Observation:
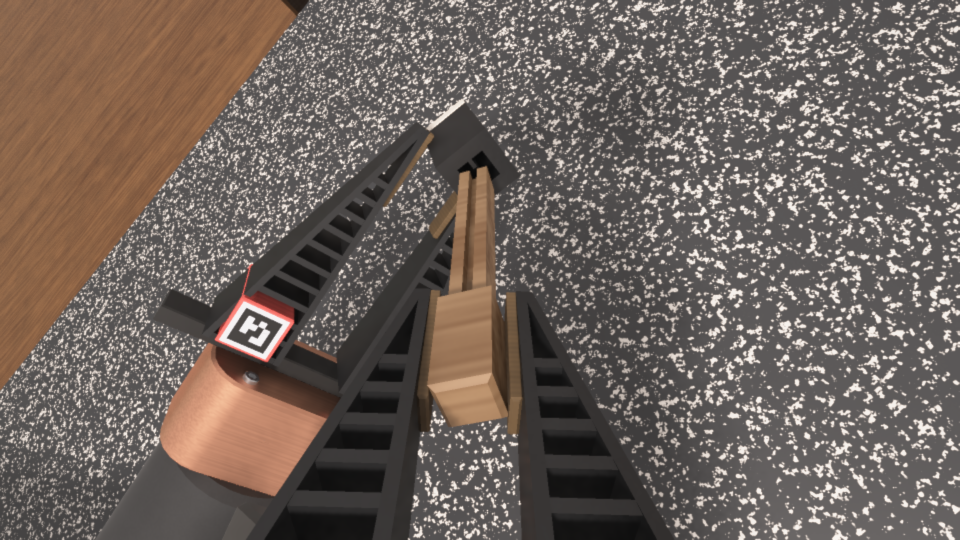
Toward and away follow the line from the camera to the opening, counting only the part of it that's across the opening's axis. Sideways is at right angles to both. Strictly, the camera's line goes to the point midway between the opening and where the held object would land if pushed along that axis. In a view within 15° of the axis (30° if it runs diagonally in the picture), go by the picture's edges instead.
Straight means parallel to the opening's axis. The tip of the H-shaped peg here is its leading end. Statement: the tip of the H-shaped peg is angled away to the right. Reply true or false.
true

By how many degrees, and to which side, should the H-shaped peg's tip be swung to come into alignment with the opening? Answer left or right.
14 degrees, left

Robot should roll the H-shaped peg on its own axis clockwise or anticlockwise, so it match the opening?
anticlockwise

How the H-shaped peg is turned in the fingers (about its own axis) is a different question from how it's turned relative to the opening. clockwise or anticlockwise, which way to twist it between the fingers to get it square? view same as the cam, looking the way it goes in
clockwise

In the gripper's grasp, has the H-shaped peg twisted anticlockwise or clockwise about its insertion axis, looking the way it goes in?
Anticlockwise

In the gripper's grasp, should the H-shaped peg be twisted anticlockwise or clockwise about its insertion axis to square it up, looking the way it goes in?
Clockwise

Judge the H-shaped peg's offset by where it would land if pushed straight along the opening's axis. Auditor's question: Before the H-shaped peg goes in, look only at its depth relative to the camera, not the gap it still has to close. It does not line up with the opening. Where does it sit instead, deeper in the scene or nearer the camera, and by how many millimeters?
Deeper in the scene, 1.8 mm

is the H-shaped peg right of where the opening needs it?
no

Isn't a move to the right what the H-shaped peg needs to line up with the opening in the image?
Yes

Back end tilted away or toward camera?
away
